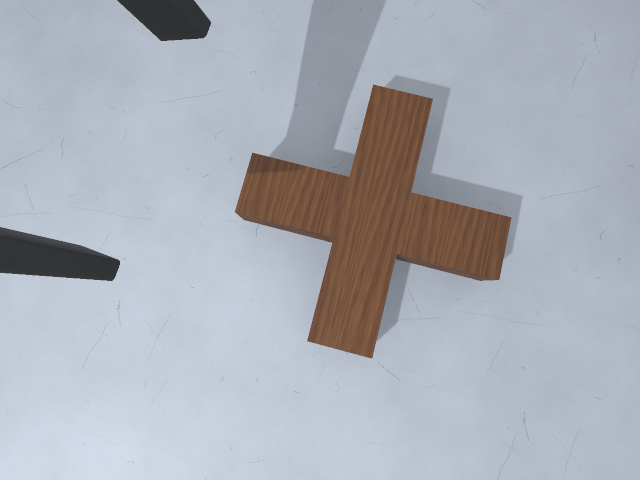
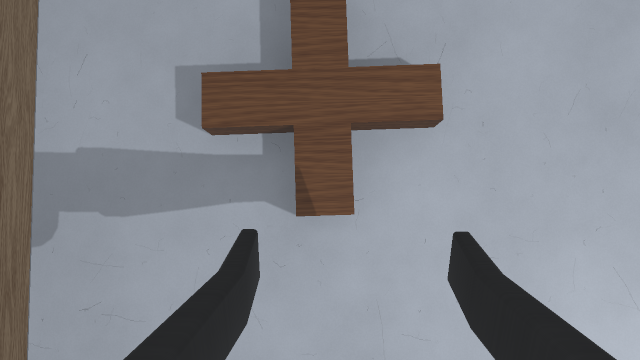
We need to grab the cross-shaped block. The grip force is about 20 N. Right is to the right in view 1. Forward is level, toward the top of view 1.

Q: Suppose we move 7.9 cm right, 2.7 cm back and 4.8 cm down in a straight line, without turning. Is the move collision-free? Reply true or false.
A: true
